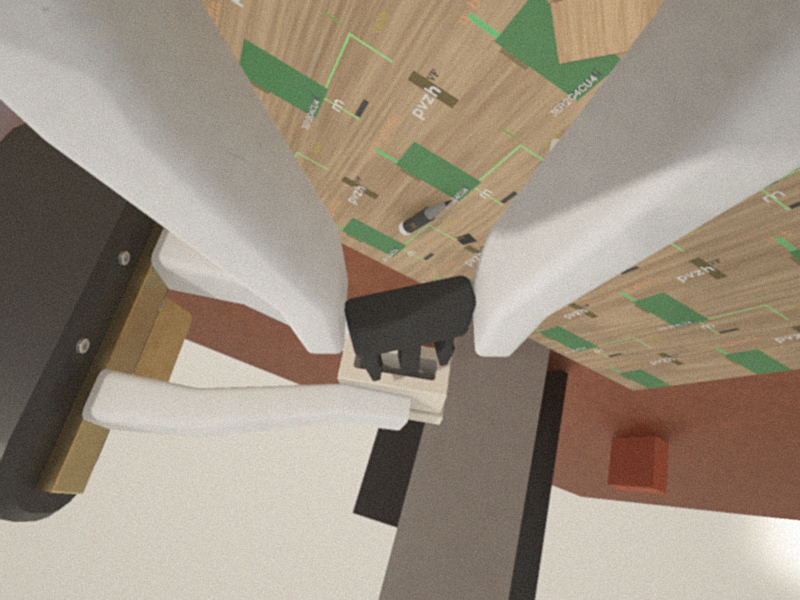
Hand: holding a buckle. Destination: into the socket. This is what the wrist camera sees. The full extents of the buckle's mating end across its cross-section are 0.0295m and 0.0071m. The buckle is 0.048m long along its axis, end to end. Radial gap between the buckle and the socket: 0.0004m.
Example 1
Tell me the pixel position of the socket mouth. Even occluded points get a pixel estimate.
[395, 363]

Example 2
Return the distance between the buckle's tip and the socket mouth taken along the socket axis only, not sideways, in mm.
10 mm

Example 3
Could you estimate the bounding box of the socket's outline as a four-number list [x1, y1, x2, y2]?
[352, 347, 438, 381]

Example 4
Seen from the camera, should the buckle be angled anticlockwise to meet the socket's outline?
No

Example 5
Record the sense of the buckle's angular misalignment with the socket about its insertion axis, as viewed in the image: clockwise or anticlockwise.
anticlockwise

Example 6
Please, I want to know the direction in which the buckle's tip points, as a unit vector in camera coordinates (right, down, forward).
[0.02, 0.43, 0.90]

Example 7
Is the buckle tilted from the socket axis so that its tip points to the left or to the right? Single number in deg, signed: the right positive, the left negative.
1

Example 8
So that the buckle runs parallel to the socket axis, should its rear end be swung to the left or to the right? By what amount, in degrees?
Right, 1°

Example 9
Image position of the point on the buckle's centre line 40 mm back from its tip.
[409, 315]

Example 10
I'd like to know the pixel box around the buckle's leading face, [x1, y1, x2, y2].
[368, 345, 448, 381]

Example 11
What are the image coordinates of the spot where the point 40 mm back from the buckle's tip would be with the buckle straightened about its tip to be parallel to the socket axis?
[412, 318]

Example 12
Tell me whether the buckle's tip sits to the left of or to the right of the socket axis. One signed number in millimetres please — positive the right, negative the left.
4

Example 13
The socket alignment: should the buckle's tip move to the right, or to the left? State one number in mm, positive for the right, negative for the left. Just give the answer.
-4

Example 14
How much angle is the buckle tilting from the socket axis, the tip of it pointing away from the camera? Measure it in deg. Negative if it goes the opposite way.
-1

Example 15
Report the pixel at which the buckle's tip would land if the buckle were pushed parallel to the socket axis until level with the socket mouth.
[407, 371]

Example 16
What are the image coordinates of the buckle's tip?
[408, 363]

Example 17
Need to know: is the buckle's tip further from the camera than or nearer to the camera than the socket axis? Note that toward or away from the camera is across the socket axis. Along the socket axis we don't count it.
Nearer

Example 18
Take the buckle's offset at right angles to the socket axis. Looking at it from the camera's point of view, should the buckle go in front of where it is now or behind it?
behind

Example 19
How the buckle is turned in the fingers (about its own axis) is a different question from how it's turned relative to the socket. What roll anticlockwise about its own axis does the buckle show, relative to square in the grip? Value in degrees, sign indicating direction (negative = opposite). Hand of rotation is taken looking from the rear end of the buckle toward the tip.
14
